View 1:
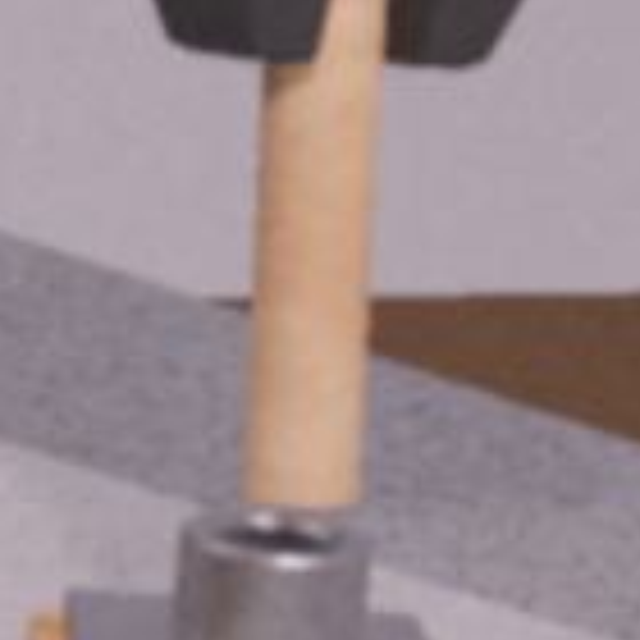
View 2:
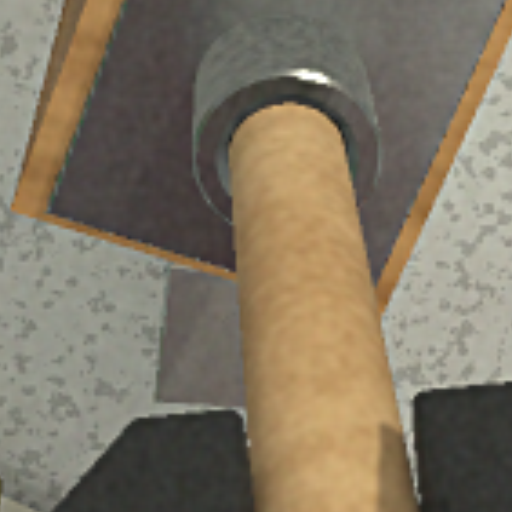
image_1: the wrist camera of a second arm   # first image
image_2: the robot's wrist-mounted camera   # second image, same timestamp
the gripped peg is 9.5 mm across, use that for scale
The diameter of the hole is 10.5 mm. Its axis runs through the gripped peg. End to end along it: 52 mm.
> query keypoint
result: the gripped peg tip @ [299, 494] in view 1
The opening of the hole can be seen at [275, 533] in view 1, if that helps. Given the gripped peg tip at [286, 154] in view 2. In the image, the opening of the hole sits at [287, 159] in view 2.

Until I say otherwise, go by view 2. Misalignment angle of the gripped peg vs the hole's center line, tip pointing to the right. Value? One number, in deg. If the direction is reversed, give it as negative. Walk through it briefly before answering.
Tip at [286, 154]
30 mm back along its center line: [323, 420]
If it were straight, that would be at [308, 400]
The difference has a component of 12.5 px to the right
At about 16.08 px/mm, that's 12.5 / 16.08 = 0.8 mm
Its tail end leans asin(0.8 / 30) = 2° that way, so its tip points to the left
Answer: -2
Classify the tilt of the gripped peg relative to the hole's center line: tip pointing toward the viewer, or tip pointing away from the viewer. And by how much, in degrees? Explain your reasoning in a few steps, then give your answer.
If it were straight, the gripped peg would be seen about 30° from end-on
It's seen about 33° from end-on
Its tail end leans 33 - 30 = 3° away from the viewer, so its tip points toward the viewer
Answer: 3° toward
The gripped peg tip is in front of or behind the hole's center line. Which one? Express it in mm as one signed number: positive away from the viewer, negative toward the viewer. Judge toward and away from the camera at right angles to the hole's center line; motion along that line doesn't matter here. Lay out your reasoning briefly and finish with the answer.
View 2: tip at [286, 154], hole at [287, 159]
View 1: tip at [299, 494], hole at [275, 533]
Let g be the gap along the axis, d the offset away from view 2's camera, and s the offset to the right in view 2
s ≈ 0.0 mm
In view 2 it looks -0.3 mm out along the axis: 0.5 g + 0.87 d = -0.3
In view 1 it looks 3.5 mm out along the axis: 0.97 g + 0.21 d - 0.14 s = 3.5
Solving: g = 4.2 mm, d = -2.8 mm
Answer: -2.8
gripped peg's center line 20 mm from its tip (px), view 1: [311, 256]
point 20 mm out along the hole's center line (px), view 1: [299, 302]
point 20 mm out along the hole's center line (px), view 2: [300, 300]
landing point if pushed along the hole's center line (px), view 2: [284, 129]
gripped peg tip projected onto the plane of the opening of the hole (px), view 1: [294, 542]
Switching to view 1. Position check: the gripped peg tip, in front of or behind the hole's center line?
in front
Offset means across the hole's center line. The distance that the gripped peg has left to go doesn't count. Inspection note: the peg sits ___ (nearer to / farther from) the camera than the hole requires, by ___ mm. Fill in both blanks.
Nearer to, 2.3 mm
